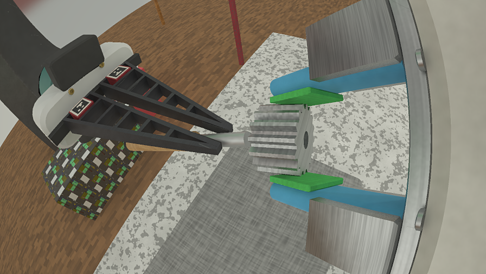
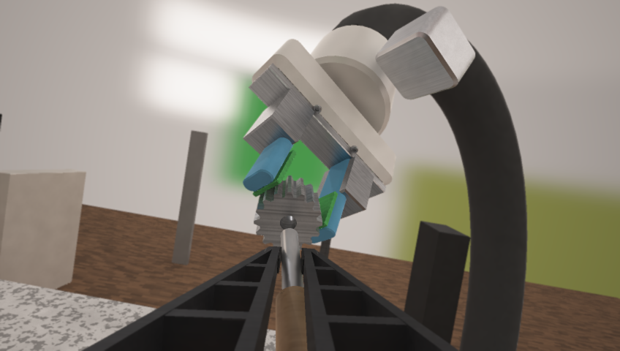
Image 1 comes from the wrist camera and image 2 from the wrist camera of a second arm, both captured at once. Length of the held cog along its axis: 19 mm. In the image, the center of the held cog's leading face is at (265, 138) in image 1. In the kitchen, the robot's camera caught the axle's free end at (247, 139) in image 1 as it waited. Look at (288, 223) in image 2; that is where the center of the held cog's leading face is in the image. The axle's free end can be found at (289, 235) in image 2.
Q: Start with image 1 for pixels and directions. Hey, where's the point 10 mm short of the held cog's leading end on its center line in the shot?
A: (285, 139)
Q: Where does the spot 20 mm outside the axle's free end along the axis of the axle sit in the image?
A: (286, 137)
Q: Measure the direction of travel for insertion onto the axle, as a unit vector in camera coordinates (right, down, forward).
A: [-0.85, 0.04, 0.53]
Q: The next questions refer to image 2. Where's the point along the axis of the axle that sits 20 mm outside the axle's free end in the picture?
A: (287, 210)
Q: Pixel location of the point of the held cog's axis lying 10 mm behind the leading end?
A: (288, 212)
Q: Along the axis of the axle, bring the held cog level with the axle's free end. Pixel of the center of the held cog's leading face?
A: (289, 235)
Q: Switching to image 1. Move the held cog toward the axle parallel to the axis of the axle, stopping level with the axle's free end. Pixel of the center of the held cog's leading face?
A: (247, 139)
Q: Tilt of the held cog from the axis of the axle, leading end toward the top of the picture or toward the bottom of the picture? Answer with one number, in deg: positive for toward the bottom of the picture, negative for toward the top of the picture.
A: -4.3
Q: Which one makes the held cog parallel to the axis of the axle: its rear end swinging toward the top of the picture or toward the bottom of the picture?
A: Up
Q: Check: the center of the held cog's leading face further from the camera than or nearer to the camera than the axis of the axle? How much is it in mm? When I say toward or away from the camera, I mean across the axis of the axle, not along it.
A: 0.0 mm
